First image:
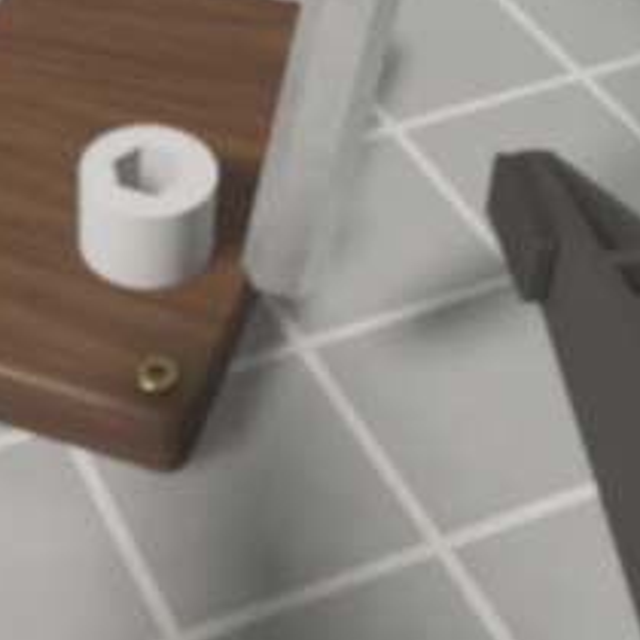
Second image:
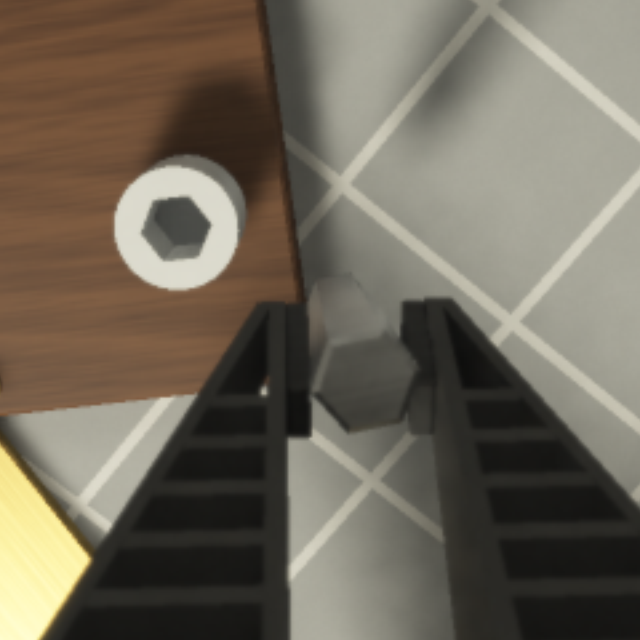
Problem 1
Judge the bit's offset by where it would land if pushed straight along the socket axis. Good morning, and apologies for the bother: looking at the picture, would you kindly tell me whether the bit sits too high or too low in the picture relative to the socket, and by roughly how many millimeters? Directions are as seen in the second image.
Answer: Too low, by 10.4 mm

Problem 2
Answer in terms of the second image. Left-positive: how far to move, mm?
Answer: 23.1 mm

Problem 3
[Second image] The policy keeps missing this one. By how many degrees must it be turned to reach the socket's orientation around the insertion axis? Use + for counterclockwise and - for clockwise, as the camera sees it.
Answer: -5°

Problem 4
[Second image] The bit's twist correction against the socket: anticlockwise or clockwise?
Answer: The twist correction is clockwise.

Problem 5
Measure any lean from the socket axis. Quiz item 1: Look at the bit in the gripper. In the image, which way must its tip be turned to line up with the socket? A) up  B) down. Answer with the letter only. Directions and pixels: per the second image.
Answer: A

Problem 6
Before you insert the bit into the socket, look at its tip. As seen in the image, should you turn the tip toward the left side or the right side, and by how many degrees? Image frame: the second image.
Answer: The right side, 3 degrees

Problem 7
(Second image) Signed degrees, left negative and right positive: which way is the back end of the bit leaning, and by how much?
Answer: +3°
